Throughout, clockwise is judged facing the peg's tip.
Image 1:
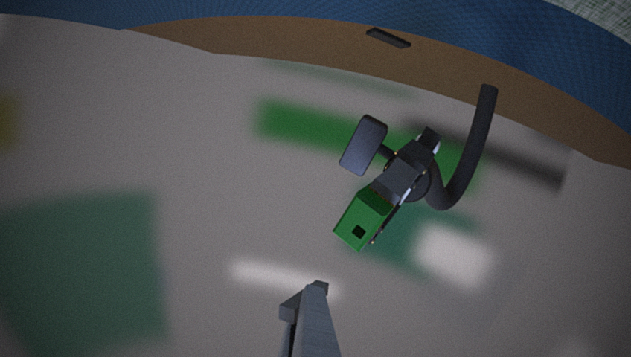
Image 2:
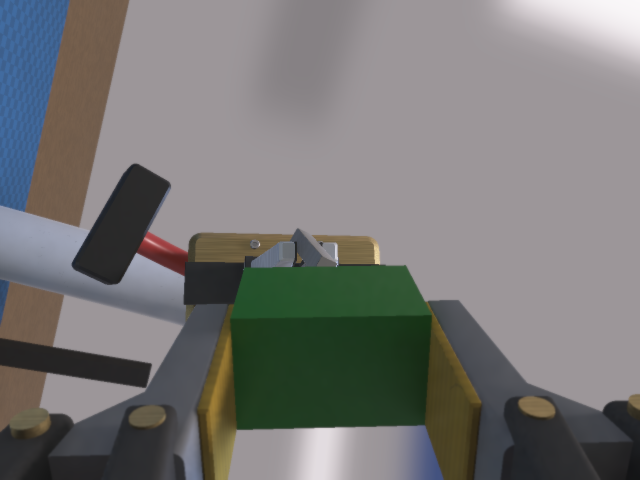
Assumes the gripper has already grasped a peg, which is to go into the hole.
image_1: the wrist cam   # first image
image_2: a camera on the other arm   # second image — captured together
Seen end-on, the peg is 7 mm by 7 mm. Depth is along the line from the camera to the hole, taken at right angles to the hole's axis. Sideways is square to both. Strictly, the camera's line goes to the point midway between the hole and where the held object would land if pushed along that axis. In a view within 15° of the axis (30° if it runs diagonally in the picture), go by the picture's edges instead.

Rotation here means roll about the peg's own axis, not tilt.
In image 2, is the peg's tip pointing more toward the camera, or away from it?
Toward

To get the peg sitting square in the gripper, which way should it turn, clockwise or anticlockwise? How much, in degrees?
Anticlockwise, 27°
